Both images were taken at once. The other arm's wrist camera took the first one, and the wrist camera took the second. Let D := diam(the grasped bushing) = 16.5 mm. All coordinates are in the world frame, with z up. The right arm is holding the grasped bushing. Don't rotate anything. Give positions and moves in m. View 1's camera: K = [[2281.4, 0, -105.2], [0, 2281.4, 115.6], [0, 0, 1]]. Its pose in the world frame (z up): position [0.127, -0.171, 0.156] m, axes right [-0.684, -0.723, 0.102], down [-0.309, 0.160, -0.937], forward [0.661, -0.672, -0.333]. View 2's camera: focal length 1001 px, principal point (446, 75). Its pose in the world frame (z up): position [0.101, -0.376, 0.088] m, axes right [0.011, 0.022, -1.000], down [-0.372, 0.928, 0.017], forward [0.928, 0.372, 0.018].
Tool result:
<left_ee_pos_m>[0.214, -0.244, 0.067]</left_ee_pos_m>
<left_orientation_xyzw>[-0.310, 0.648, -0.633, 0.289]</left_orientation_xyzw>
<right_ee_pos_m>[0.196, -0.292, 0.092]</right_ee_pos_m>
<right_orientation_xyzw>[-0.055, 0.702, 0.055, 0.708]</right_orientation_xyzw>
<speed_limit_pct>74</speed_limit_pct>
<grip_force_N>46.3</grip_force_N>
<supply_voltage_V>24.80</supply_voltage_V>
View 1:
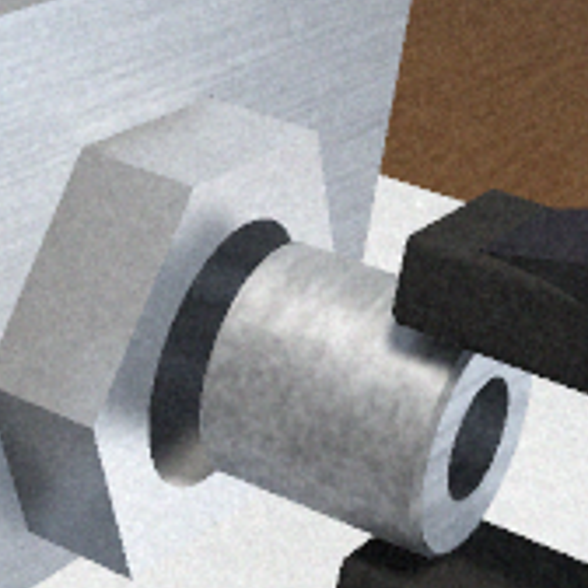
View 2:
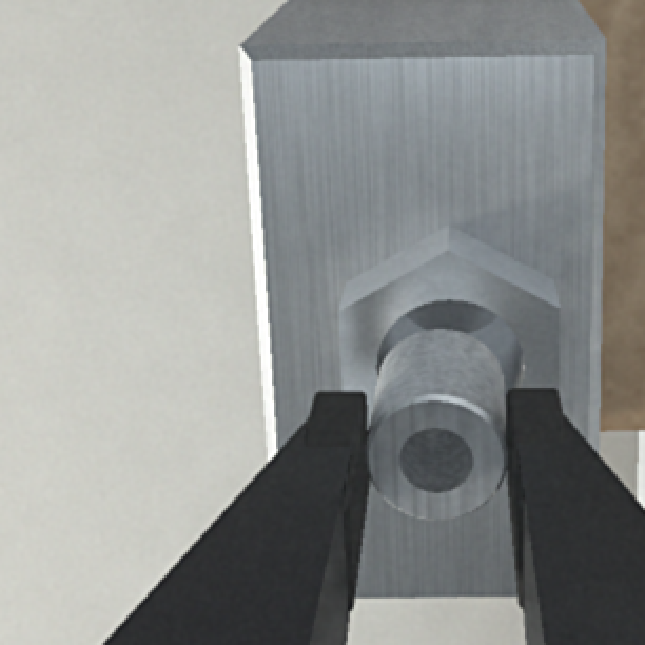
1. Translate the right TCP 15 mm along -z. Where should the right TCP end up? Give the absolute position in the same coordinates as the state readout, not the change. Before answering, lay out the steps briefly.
Now at [0.196, -0.292, 0.092]
Move by [0.000, 0.000, -0.015]
x: 0.196 + 0.000 = 0.196
y: -0.292 + 0.000 = -0.292
z: 0.092 - 0.015 = 0.077
Final answer: [0.196, -0.292, 0.077]
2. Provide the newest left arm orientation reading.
[-0.310, 0.648, -0.633, 0.289]
